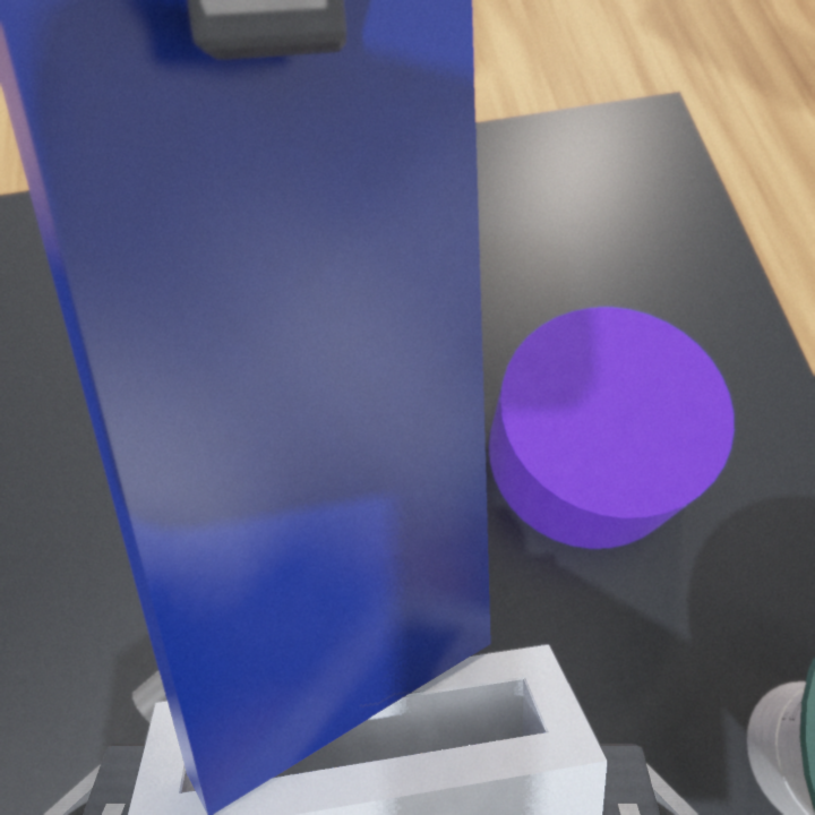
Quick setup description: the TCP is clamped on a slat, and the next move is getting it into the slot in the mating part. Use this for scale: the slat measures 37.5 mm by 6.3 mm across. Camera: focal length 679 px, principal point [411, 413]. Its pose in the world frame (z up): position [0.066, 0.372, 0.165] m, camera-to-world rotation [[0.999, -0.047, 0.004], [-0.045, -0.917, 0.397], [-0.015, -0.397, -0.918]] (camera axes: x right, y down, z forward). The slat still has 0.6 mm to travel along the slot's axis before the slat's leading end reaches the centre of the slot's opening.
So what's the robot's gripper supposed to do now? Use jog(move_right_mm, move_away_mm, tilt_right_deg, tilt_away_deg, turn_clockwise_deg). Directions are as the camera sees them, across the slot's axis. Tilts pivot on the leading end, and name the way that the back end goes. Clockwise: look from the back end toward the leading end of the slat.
jog(1.2, -3.5, 1, 0, 27)
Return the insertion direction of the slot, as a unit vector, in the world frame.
[0.00, -0.70, -0.71]
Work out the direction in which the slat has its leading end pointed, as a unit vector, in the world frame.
[0.02, -0.70, -0.72]
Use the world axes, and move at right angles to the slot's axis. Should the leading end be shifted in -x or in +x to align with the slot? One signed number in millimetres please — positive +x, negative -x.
1.6
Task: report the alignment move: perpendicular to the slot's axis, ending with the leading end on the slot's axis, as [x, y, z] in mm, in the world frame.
[1.6, -2.3, 2.3]
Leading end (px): [353, 704]
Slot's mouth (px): [366, 730]
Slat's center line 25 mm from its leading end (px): [328, 519]
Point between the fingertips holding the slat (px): [285, 63]
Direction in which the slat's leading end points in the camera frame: [0.07, 0.92, 0.38]
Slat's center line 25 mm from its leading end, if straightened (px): [335, 518]
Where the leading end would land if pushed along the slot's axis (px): [353, 708]
